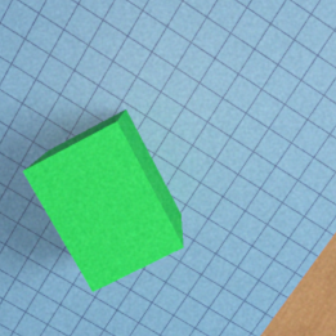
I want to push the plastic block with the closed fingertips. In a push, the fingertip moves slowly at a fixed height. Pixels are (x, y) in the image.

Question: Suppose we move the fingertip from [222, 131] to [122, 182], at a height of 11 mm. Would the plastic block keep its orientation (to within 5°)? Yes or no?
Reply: Yes
